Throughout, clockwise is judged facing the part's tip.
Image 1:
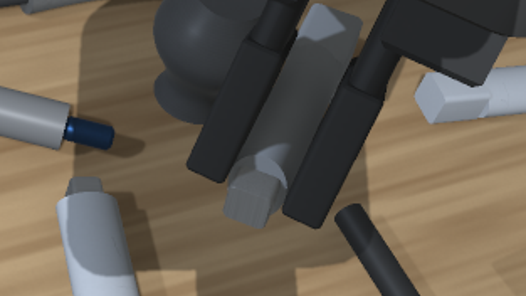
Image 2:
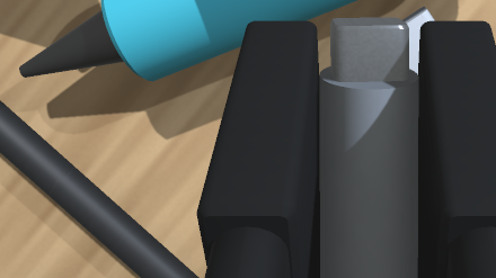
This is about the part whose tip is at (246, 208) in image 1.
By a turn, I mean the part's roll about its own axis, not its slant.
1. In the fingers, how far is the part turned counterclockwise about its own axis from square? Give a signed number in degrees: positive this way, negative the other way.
7
